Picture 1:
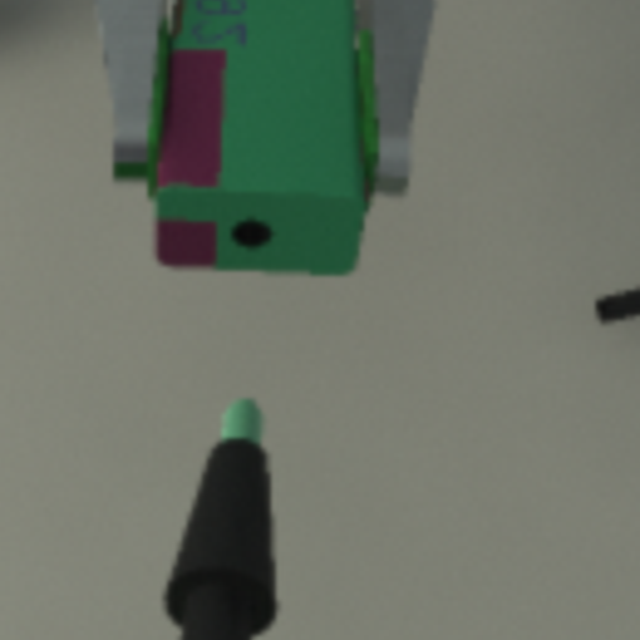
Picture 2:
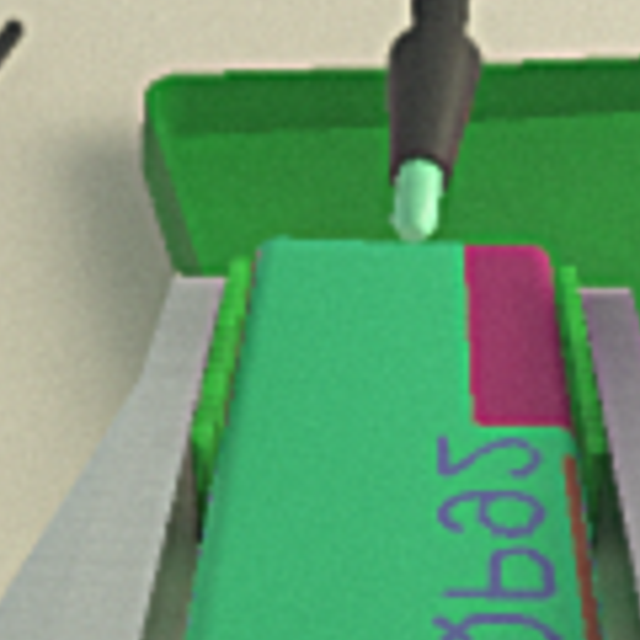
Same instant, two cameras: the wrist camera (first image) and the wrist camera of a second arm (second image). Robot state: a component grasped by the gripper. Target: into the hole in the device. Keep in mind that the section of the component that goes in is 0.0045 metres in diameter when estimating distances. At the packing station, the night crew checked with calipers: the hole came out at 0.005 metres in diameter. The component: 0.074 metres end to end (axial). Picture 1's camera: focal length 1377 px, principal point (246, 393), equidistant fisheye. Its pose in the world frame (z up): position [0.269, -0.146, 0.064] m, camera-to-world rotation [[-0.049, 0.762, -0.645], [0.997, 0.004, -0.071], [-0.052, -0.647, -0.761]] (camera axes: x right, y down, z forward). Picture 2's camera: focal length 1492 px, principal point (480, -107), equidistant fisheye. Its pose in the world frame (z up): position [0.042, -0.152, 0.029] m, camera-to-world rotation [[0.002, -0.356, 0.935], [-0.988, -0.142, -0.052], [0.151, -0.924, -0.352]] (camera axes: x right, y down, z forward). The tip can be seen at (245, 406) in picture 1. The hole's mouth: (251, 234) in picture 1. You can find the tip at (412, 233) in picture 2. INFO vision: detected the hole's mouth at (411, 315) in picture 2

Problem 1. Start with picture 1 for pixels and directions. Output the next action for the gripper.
Tilt the component's back end 4° right and 13° to the far side, pivoting on its tip. Shift the component 4.7 mm to the near side. Then guide it straight in.
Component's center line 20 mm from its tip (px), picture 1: (229, 533)
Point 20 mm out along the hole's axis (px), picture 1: (248, 365)
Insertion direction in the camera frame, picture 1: [0.02, -0.81, 0.59]
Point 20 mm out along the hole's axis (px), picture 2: (413, 204)
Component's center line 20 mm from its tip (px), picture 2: (428, 113)
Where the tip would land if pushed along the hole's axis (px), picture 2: (410, 358)
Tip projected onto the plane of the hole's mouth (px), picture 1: (249, 259)

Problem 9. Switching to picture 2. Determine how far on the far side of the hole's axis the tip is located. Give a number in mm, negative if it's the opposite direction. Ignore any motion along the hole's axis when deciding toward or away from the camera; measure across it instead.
4.7

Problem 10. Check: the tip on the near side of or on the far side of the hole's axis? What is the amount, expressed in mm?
Far side, 4.7 mm
